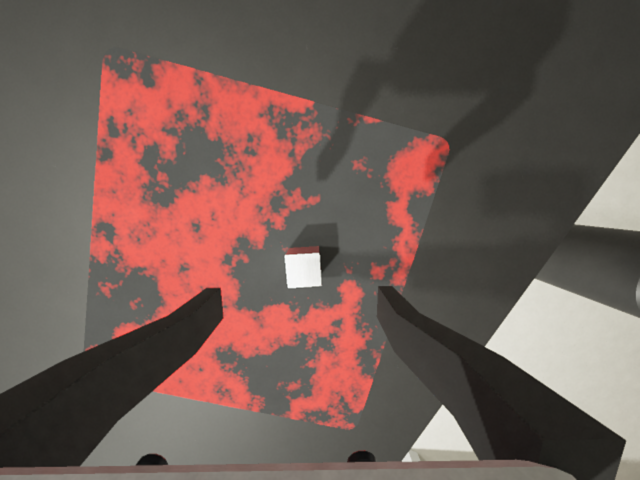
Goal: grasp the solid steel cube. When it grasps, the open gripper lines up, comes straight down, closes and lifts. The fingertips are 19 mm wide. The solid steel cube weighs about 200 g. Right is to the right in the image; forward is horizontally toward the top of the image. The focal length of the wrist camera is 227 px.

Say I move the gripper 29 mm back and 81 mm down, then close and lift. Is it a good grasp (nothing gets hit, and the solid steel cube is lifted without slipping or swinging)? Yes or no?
No

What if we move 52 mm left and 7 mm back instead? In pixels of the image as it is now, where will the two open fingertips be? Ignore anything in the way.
(128, 315) and (283, 313)

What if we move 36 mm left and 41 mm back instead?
(166, 368) and (313, 366)
